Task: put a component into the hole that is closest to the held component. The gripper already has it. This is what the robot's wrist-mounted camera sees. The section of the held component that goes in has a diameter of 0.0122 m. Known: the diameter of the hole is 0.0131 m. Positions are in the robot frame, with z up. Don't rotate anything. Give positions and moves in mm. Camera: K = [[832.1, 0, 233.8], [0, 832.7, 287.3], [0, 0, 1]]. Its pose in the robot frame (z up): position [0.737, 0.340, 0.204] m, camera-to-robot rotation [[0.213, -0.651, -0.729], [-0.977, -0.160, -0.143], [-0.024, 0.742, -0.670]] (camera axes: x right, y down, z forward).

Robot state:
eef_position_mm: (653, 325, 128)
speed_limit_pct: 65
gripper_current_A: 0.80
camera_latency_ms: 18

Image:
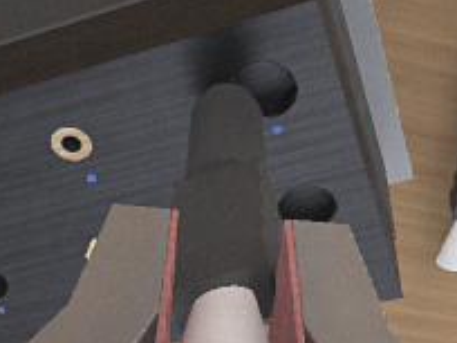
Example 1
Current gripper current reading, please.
0.80 A
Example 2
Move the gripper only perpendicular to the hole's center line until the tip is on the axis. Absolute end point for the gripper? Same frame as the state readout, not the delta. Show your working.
Now at (653, 325, 128)
Move by (5, -6, 0)
x: 653 + 5 = 658
y: 325 - 6 = 319
z: 128 + 0 = 128
Answer: (658, 319, 128)
